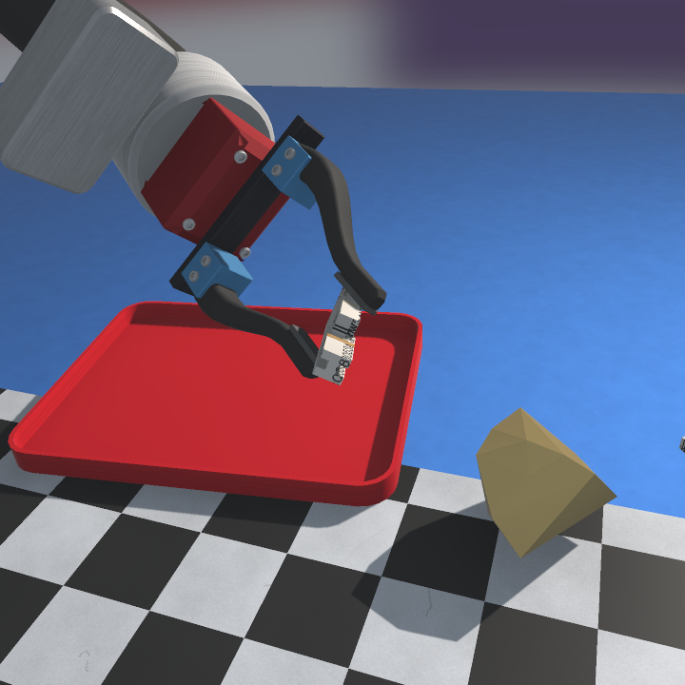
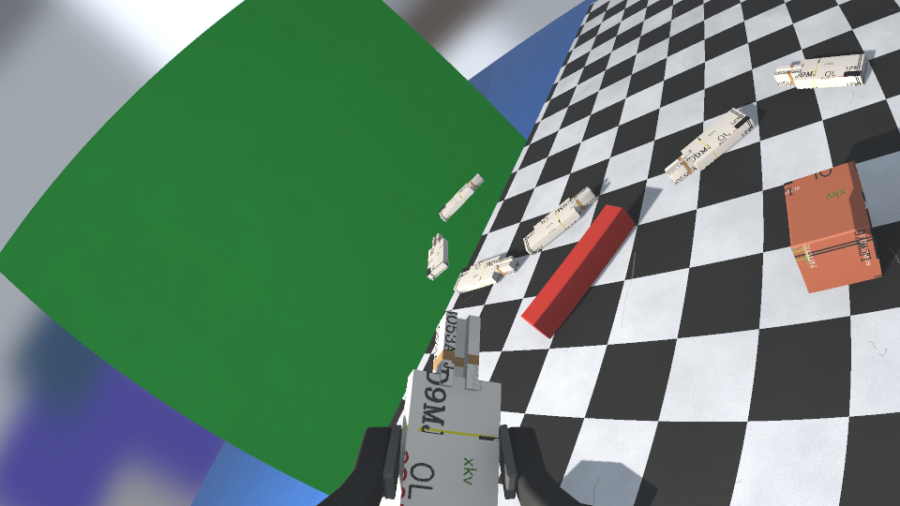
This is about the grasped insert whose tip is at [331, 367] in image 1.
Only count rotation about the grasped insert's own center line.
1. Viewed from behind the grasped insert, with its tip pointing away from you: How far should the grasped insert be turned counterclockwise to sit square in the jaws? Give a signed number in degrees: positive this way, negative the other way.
17
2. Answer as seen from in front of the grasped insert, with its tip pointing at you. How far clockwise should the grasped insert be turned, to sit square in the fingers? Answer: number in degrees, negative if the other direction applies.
17
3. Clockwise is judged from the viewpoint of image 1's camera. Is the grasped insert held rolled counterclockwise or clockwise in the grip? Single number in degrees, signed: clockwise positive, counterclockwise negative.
-17
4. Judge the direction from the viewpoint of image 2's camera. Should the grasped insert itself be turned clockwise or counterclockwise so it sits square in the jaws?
Counterclockwise
